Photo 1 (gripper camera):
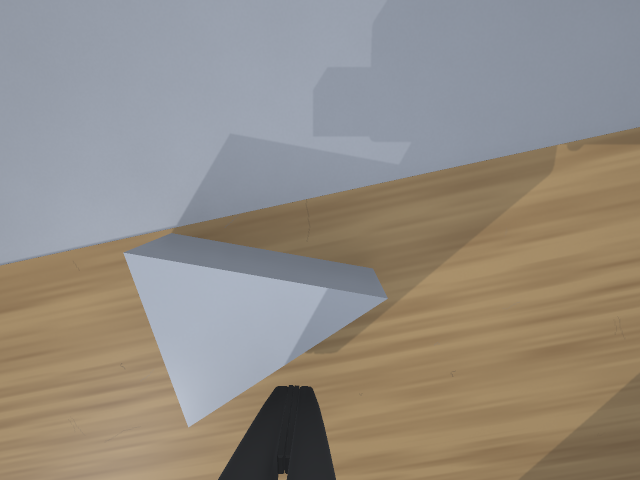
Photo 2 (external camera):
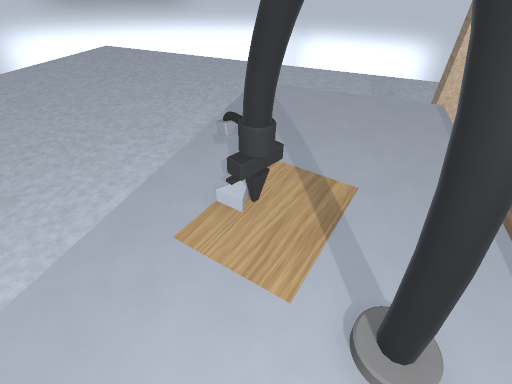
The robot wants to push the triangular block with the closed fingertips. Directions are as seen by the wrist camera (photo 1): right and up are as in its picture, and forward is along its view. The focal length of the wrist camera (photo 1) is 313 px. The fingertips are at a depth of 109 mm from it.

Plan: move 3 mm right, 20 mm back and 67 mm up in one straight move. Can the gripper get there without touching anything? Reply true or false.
false
